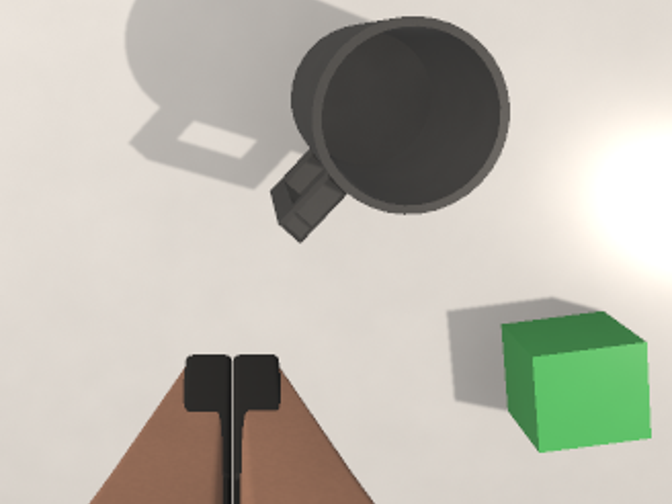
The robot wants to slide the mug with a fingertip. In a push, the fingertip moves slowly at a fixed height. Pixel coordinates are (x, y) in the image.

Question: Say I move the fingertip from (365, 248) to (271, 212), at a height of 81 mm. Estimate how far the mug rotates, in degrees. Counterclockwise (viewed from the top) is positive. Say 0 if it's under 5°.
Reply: -22
